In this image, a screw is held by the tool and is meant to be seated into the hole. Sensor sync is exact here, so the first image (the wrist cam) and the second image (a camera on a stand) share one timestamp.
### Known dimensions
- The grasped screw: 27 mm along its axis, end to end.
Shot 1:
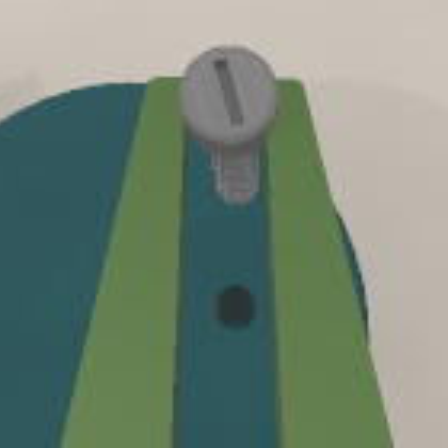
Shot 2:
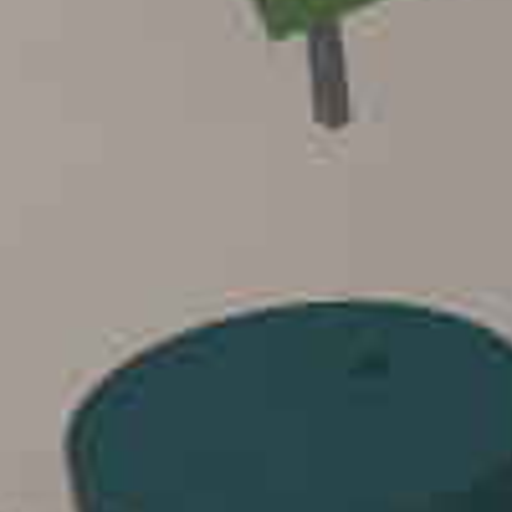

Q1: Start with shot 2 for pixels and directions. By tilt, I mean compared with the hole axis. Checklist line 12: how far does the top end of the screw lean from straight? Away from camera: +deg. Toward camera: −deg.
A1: -4°
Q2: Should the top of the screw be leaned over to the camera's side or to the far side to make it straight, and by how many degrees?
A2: To the far side, 4 degrees.
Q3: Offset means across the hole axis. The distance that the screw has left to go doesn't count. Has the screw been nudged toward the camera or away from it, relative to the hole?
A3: Away from it
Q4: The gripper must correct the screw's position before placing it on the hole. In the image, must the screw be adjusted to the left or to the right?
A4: To the right
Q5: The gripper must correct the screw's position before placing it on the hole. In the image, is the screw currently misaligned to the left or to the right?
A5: To the left
